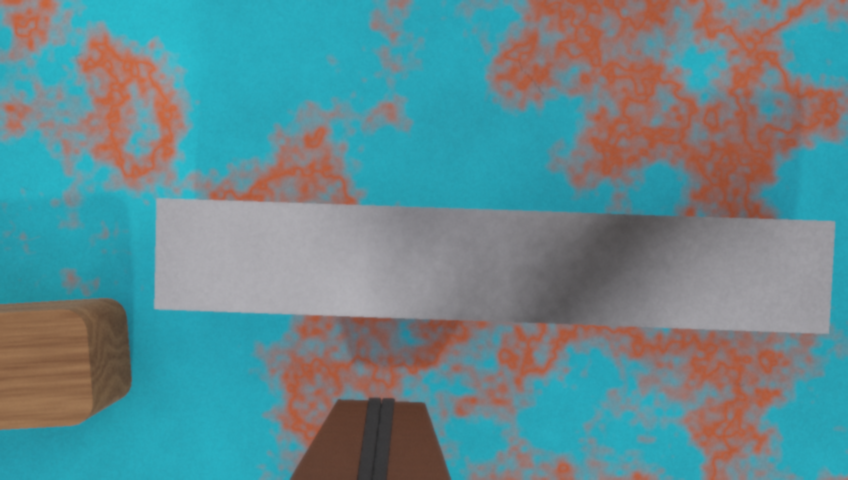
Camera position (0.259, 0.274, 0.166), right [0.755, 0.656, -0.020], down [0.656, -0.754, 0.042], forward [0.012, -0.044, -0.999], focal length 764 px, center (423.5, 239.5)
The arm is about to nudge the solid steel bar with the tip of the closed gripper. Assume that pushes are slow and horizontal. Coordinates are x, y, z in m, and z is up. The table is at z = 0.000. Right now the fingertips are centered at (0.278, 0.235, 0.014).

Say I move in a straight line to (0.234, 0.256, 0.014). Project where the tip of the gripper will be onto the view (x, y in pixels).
(284, 194)

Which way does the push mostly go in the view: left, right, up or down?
up

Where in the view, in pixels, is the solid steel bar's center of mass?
(487, 261)

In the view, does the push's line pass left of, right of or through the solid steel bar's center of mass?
Left of it

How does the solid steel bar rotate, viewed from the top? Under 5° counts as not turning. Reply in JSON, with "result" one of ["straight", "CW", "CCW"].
{"result": "CW"}
